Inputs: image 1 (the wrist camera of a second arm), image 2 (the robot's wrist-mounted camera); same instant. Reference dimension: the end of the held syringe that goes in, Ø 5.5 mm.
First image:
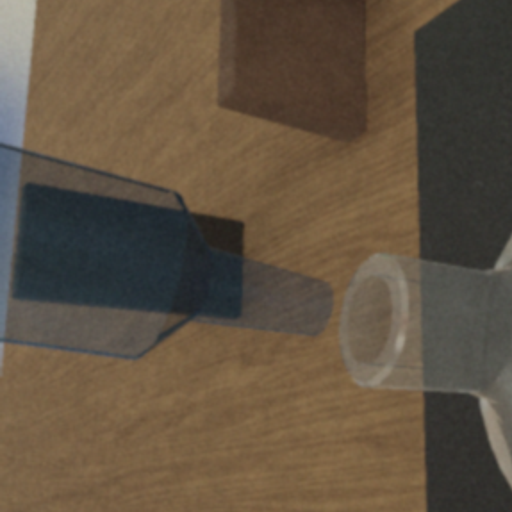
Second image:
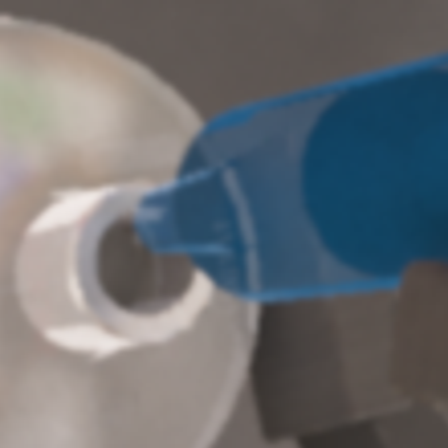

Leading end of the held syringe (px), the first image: (319, 308)
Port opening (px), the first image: (368, 319)
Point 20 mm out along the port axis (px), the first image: (83, 286)
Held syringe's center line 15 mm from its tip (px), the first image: (114, 266)
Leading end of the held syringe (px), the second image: (164, 219)
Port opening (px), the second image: (147, 261)
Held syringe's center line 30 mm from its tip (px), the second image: (426, 172)
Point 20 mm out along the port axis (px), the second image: (279, 235)
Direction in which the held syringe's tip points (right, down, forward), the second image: [-0.64, 0.18, 0.74]
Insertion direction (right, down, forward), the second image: [-0.58, 0.19, 0.79]
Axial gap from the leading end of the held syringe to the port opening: 3.1 mm
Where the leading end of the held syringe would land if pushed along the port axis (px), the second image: (146, 224)
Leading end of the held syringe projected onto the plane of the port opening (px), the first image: (354, 312)
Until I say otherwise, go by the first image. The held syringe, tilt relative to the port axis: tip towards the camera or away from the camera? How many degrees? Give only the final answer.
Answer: Away, 1°
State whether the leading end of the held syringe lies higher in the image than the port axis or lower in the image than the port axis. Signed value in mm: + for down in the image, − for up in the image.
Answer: -0.4
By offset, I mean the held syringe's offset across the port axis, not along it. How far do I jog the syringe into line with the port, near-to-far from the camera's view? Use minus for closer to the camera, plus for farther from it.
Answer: -2.5 mm
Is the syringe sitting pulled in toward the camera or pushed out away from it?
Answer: Pushed out away from the camera, 2.5 mm.
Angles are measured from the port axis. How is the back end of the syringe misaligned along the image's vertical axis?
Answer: Tilted up
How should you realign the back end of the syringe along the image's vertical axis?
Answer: Tilt it down
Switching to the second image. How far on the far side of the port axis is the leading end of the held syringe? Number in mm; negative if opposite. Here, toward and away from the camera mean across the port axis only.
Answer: +0.5
